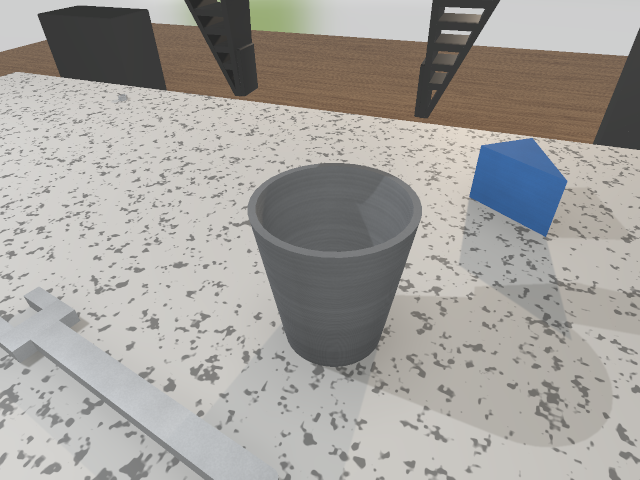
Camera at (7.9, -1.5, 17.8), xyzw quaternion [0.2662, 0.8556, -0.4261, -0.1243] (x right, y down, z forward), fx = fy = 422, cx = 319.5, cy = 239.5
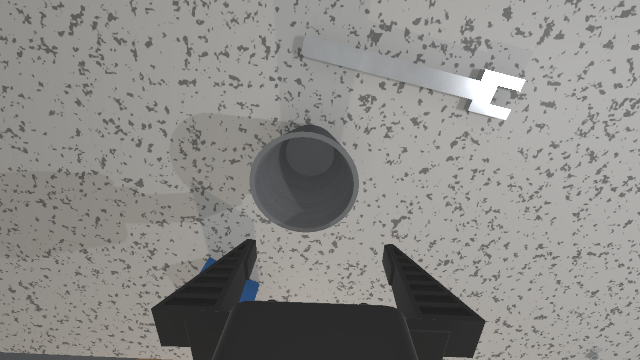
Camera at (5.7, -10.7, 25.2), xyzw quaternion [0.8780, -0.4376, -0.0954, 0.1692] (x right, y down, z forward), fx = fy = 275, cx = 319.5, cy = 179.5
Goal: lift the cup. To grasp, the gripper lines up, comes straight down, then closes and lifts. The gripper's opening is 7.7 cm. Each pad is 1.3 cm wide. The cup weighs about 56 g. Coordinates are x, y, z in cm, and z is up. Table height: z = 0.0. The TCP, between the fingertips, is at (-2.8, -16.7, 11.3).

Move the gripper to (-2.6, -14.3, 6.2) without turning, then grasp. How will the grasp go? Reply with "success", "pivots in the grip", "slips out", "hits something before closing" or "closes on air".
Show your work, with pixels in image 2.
Open fingertips: (246, 189) and (347, 193)
Their height above the table: 6.2 cm
Way in: a finger hits the cup at (351, 207).
Answer: hits something before closing
